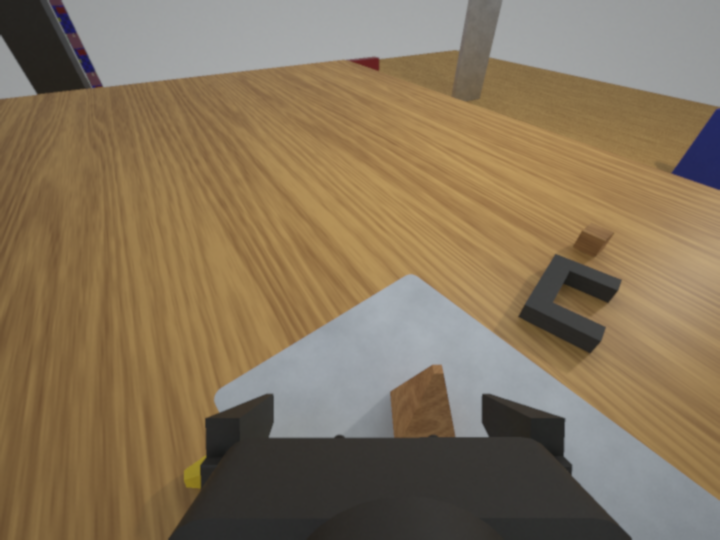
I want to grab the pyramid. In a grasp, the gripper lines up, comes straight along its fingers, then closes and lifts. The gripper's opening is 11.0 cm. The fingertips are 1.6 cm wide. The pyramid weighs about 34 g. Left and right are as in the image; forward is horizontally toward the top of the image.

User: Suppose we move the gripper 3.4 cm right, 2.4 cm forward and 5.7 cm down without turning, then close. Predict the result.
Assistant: It's held firmly, and lifts cleanly.

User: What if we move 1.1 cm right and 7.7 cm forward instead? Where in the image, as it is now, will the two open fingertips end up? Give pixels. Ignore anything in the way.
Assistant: (310, 298) and (465, 298)

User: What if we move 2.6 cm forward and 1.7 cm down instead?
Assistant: (286, 378) and (463, 378)

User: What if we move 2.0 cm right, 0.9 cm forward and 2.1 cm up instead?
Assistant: (309, 371) and (526, 371)

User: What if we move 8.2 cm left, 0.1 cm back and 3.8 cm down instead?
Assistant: (150, 437) and (331, 437)
